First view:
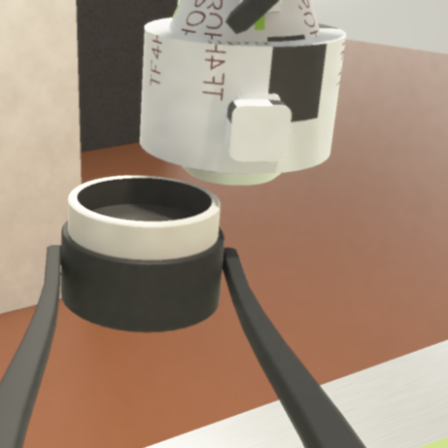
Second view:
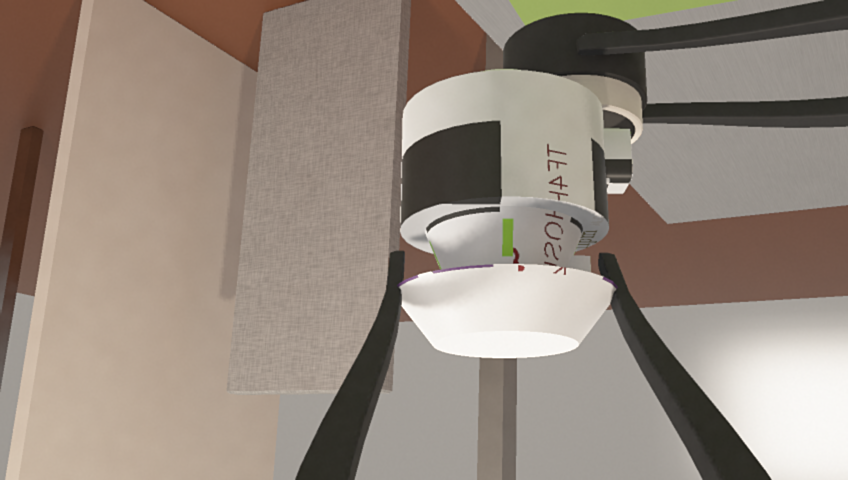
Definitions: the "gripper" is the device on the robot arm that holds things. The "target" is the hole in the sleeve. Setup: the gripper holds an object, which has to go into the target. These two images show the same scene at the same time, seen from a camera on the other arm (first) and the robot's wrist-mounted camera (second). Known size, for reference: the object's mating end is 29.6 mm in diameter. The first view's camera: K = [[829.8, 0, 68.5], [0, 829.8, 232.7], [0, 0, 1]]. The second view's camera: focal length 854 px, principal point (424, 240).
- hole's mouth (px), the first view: (143, 198)
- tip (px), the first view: (230, 170)
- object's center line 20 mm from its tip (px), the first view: (237, 89)
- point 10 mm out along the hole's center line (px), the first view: (145, 154)
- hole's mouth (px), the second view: (574, 134)
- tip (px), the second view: (501, 92)
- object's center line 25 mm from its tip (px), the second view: (502, 194)
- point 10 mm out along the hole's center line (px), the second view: (575, 170)
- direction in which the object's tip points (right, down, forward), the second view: [0.01, -0.95, 0.30]
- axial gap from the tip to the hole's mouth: 0 mm
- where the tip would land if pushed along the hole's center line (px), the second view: (501, 90)
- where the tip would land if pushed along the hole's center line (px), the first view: (230, 172)
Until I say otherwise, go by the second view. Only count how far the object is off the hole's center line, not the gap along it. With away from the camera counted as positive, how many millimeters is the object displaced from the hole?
-25 mm
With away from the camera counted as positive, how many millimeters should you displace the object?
25 mm
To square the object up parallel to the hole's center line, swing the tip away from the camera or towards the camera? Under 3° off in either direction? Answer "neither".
neither
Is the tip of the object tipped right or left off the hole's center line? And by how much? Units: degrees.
1° left
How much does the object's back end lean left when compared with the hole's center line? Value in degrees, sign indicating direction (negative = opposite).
-1
